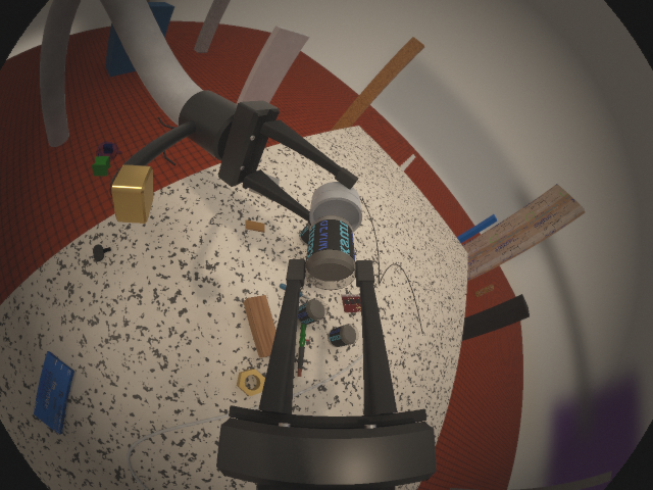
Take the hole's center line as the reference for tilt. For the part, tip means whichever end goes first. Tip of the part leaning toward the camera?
No
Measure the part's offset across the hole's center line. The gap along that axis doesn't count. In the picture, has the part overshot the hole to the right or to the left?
It has overshot to the left.
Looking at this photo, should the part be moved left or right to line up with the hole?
It should be moved right.
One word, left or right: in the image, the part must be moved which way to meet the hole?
right
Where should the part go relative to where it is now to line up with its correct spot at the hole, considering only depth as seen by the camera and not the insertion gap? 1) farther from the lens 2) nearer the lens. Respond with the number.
1
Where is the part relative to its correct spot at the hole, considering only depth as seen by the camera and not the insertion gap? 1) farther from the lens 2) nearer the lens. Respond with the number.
2
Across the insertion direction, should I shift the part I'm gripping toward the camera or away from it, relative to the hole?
I should shift it away from the camera.
